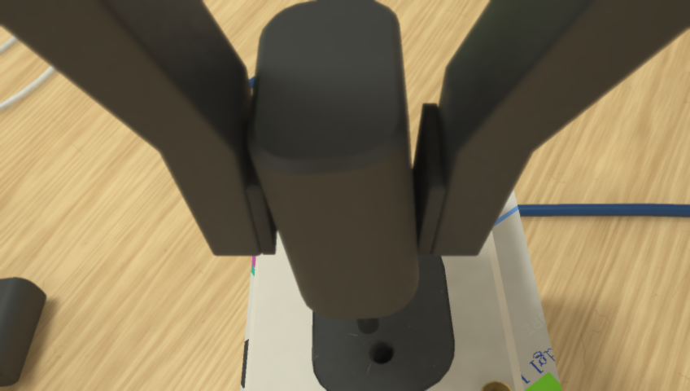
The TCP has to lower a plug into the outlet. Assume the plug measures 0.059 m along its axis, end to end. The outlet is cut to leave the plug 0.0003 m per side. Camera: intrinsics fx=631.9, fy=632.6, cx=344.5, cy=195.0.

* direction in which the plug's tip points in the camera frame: [0.12, 0.62, 0.78]
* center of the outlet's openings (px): [379, 312]
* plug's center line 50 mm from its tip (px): [335, 116]
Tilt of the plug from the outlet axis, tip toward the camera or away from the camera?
away
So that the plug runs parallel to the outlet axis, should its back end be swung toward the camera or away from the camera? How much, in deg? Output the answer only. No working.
away, 2 degrees
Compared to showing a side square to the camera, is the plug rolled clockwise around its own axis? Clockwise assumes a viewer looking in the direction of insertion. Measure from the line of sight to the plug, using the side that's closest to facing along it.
yes
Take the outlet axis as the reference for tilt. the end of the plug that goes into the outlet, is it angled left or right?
left
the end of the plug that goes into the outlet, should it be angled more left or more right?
right
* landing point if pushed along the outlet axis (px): [376, 306]
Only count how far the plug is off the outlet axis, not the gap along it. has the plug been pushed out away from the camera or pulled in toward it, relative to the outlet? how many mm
pushed out away from the camera, 1.6 mm
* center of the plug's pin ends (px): [367, 284]
